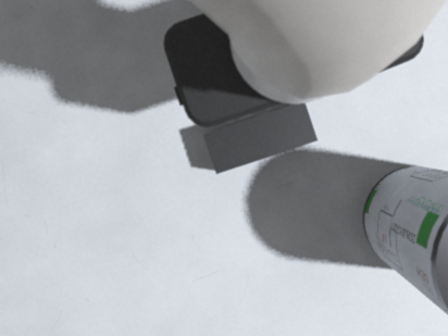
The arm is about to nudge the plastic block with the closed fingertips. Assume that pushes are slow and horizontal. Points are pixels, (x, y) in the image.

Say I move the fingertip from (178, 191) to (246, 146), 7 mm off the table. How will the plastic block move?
It slides along with almost no turn.
